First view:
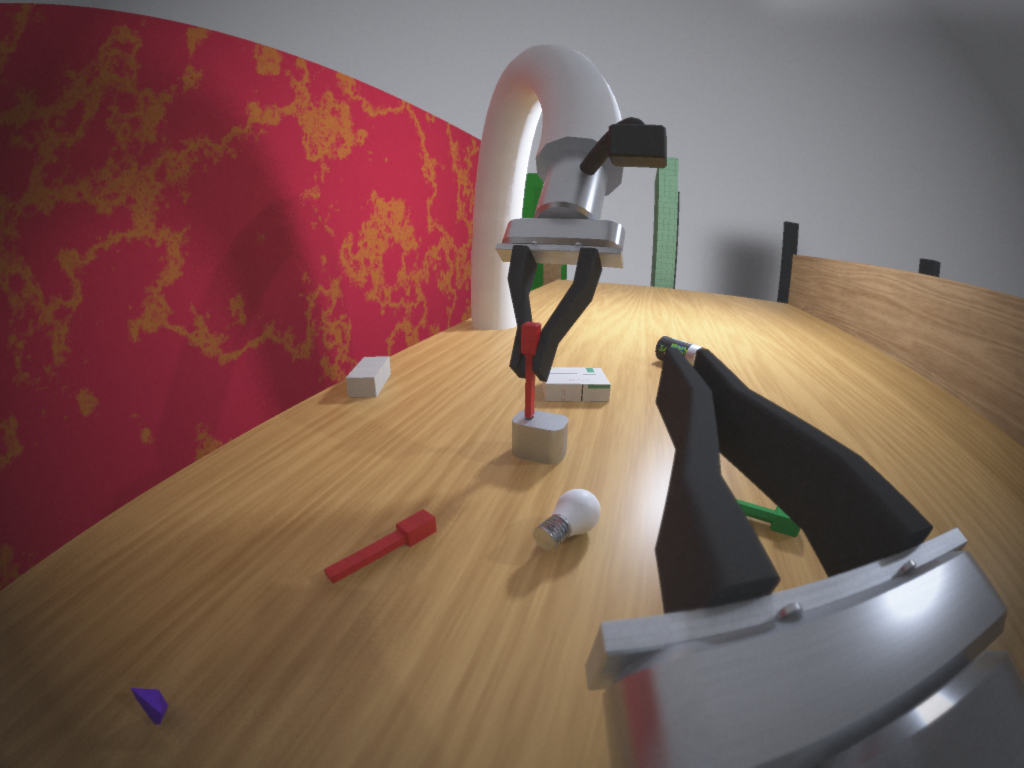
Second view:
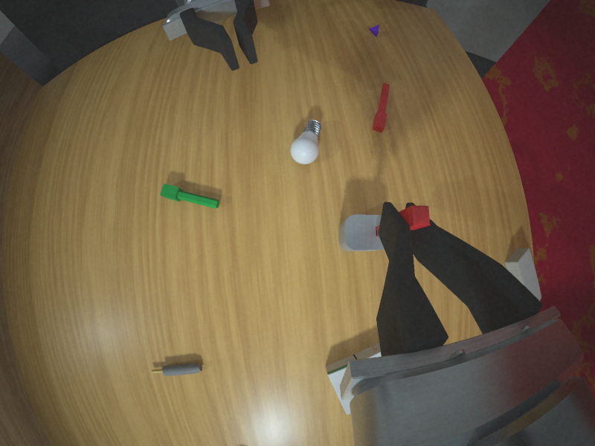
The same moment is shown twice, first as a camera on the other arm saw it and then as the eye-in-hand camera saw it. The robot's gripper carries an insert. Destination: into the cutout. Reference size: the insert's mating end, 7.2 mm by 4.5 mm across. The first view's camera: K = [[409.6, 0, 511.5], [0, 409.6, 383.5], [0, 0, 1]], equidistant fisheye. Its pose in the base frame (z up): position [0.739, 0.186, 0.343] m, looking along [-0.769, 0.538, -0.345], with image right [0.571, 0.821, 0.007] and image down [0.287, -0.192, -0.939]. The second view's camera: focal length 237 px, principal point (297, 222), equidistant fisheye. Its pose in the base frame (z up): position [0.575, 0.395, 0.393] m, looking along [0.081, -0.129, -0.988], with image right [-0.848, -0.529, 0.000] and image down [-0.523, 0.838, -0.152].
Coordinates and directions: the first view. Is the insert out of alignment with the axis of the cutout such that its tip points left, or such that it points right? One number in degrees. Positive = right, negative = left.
0.0

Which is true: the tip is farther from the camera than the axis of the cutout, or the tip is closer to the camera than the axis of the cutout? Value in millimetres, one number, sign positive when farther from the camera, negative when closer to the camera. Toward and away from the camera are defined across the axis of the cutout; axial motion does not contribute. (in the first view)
0.1

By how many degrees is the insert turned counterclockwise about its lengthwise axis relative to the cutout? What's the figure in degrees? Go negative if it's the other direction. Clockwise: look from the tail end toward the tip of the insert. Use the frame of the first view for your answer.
0.0
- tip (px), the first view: (529, 415)
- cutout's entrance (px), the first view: (529, 417)
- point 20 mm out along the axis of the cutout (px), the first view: (530, 391)
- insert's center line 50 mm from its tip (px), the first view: (531, 346)
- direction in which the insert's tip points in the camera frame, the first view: [-0.01, 0.94, 0.35]
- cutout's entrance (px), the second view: (378, 231)
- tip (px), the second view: (379, 231)
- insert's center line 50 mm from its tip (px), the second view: (408, 220)
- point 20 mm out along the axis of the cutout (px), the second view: (388, 227)
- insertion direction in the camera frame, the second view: [0.00, 0.15, 0.99]
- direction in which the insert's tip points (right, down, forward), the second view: [0.00, 0.15, 0.99]
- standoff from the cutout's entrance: 1.6 mm
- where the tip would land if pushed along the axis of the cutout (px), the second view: (378, 231)
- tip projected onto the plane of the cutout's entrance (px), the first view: (529, 417)
